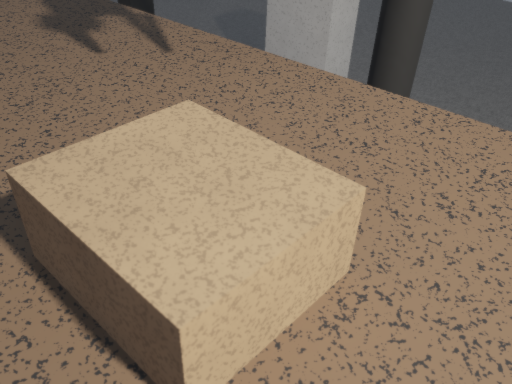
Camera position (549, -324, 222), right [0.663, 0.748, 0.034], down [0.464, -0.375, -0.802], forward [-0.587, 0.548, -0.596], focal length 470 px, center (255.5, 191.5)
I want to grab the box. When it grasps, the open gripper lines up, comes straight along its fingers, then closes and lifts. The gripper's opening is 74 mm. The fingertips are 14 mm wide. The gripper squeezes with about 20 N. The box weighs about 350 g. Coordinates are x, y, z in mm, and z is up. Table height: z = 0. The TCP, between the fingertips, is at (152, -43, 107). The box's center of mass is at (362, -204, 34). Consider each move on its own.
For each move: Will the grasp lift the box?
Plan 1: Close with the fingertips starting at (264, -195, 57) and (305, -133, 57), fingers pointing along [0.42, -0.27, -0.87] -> No.
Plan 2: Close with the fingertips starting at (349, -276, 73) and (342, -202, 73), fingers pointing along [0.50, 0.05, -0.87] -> No.
